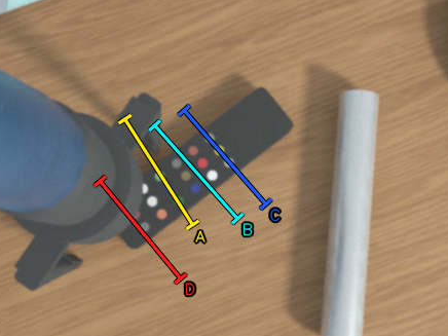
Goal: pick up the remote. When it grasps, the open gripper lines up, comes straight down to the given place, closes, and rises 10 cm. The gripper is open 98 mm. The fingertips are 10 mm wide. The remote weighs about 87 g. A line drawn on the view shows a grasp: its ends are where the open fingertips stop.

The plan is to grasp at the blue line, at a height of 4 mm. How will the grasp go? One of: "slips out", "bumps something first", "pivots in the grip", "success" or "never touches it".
success
